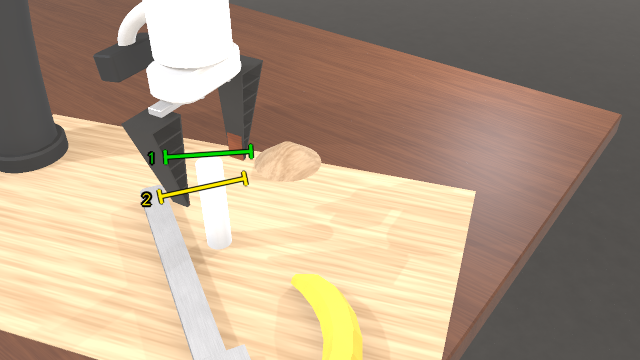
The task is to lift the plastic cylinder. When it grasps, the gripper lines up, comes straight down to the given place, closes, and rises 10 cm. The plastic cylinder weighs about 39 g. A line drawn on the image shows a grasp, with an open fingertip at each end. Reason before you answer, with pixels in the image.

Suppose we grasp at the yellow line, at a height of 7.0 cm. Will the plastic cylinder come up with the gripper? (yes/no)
Open fingertips: (160, 196) and (244, 178)
Way in: clear.
The fingers overlap it by 2.3 cm from their tips.
Width at the pads: 2.6 cm
Once gripped, the pads press on it head-on.
Weight: about 39 g
Center of mass: (214, 204), 0.3 cm horizontally from the middle of where it's gripped
The pads can hold that.
Answer: yes
